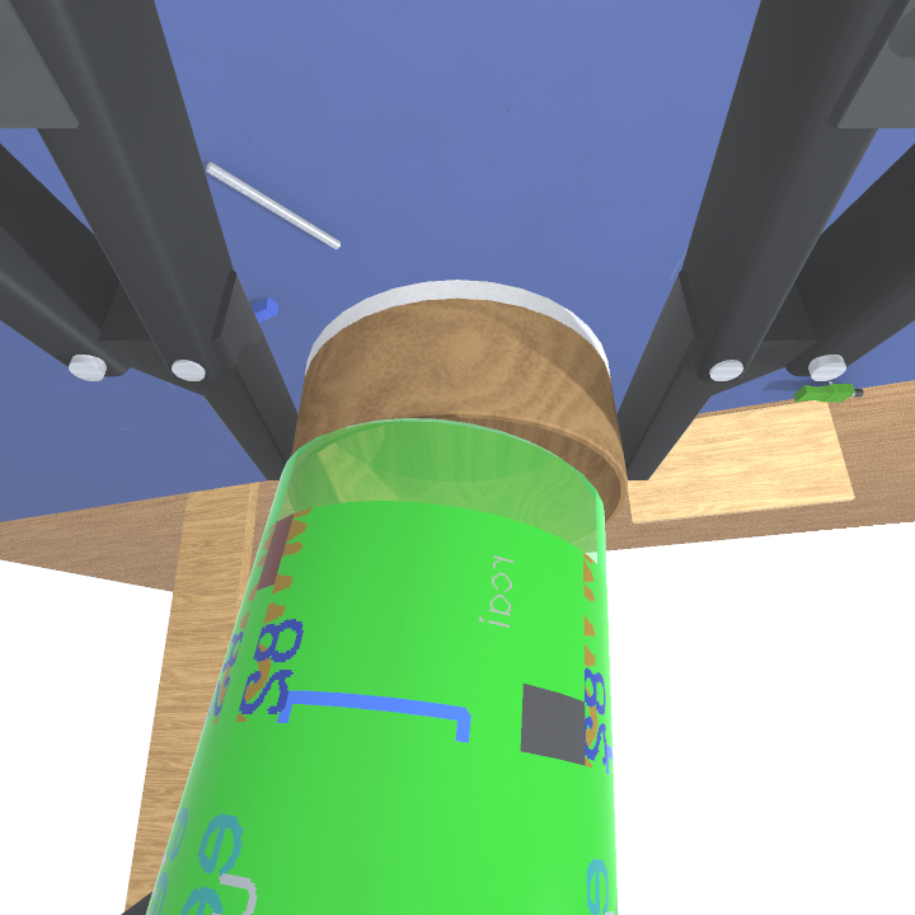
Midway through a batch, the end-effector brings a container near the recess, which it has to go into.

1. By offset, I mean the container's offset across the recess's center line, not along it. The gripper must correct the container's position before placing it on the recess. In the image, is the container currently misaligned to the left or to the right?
To the left

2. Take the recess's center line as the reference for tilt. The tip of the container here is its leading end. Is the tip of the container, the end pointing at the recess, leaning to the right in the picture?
Yes

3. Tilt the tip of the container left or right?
Left

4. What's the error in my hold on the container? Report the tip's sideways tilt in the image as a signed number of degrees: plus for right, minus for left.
6°

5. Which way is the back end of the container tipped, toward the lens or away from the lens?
Toward the lens

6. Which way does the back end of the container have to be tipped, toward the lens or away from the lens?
Away from the lens

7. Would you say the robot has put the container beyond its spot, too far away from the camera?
No

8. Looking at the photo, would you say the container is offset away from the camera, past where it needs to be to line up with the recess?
No

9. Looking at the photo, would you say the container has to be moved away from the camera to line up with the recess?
Yes
